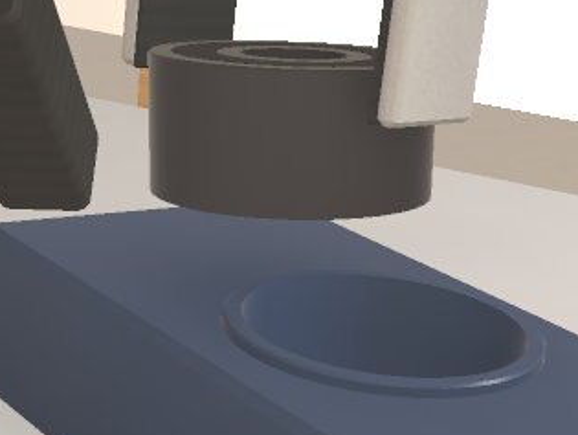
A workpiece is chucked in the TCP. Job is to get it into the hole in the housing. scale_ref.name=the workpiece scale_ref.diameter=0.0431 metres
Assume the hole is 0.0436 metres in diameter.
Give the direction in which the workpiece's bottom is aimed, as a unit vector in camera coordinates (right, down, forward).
[-0.04, 0.96, 0.29]
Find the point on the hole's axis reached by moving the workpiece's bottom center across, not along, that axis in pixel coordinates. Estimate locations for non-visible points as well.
[398, 223]
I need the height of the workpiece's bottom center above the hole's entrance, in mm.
15.5 mm
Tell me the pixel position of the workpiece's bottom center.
[291, 190]
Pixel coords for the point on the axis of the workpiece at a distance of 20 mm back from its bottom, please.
[294, 58]
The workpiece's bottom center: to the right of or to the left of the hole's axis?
left
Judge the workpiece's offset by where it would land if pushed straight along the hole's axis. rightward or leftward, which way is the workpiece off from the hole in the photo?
leftward
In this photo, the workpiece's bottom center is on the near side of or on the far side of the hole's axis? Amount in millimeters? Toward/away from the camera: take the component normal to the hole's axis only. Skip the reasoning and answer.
far side, 11.4 mm
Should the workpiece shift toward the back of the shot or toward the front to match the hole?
Toward the front
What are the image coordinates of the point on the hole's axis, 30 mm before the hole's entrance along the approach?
[411, 125]
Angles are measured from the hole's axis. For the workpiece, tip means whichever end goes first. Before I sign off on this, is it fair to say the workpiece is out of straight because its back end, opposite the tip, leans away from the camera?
Yes
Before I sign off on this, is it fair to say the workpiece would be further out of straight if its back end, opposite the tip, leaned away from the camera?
Yes
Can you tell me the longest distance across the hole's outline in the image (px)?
289 px
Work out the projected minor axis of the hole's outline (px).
97 px
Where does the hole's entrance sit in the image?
[385, 321]
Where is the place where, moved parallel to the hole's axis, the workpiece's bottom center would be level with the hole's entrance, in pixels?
[281, 284]
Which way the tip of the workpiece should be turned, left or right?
It should be turned to the left.
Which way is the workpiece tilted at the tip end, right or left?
Right
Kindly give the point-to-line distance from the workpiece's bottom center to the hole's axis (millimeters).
20.1 mm
